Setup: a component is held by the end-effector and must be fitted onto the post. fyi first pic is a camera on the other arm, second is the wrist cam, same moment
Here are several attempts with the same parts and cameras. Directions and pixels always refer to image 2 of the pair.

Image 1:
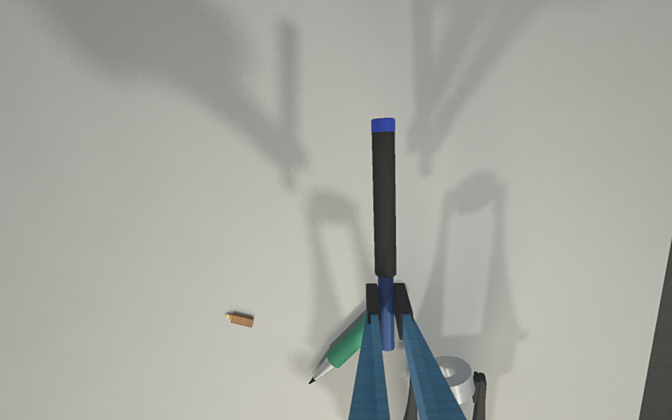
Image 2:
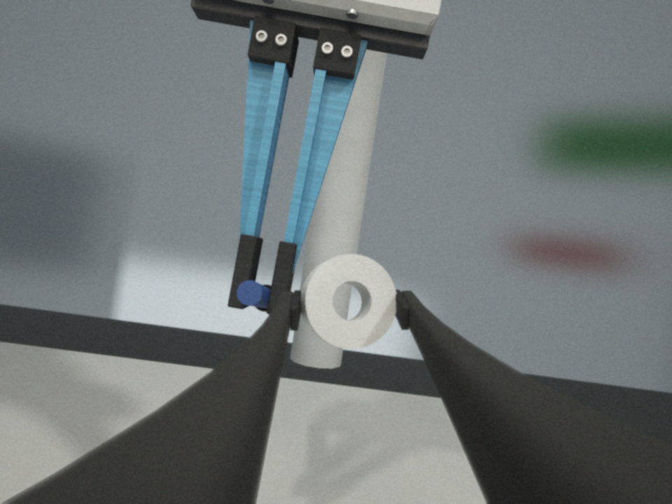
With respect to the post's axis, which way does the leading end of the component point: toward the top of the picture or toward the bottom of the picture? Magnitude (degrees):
0 deg
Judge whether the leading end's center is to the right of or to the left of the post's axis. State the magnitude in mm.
right, 33.2 mm
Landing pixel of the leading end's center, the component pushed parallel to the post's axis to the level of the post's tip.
x=342, y=303
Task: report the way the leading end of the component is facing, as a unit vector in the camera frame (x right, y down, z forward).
[-0.22, 0.13, 0.97]

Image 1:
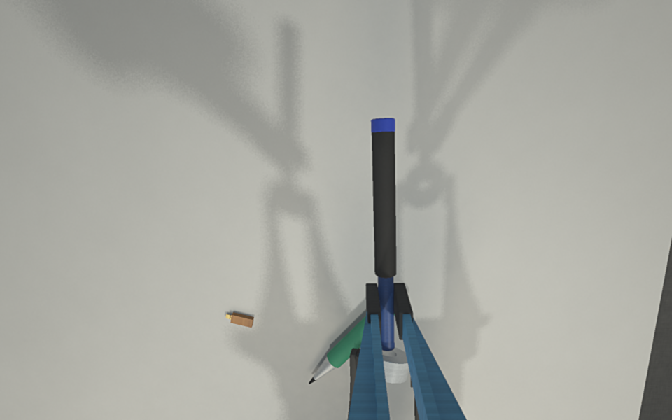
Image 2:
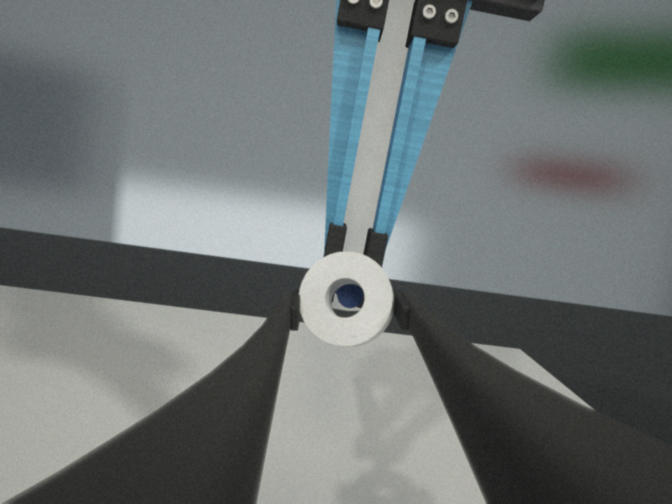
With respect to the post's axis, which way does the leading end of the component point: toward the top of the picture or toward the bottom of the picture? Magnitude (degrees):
down, 15 deg
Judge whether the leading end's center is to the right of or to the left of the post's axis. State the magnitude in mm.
left, 0.3 mm
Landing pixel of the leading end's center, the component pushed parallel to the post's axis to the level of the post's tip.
x=349, y=300
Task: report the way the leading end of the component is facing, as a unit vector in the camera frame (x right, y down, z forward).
[0.17, 0.23, 0.96]

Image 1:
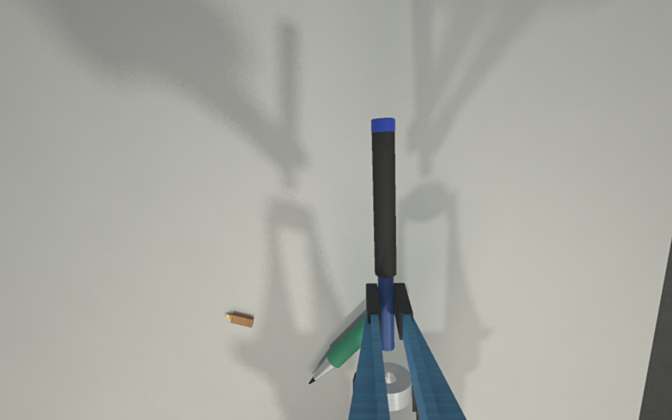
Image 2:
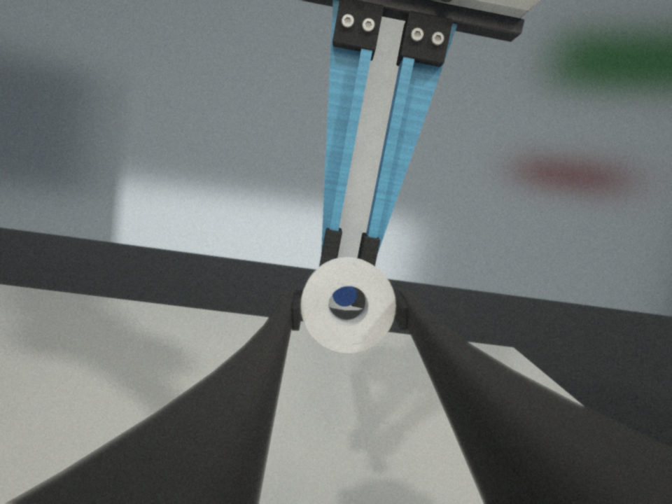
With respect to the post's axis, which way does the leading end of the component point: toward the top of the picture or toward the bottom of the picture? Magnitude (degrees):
0 deg
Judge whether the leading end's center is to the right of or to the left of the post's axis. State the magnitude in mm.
0.0 mm
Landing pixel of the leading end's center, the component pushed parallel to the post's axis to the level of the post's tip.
x=344, y=294
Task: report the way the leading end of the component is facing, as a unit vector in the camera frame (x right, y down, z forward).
[-0.02, -0.02, 1.00]

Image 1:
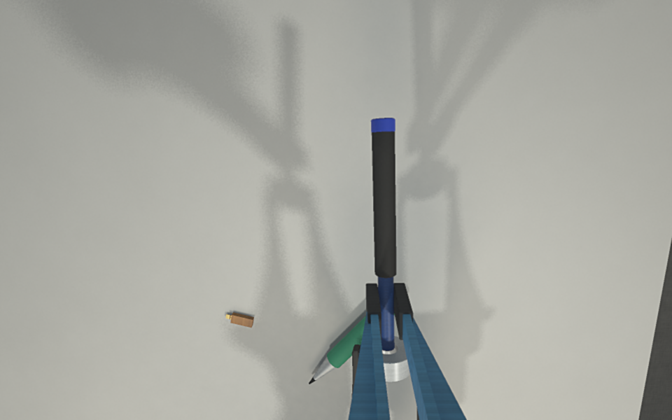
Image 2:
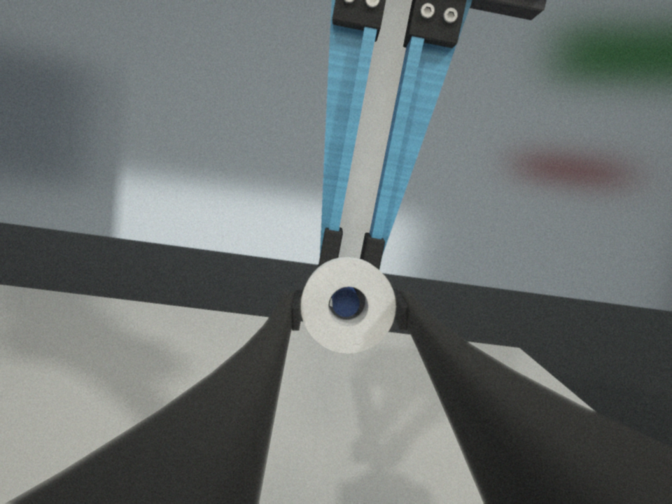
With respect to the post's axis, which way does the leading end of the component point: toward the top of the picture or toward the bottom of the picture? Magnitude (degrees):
0 deg
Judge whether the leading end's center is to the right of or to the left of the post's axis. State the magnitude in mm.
right, 0.3 mm
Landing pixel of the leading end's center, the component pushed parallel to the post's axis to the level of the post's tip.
x=346, y=301
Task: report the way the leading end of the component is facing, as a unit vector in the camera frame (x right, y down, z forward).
[-0.02, -0.04, 1.00]
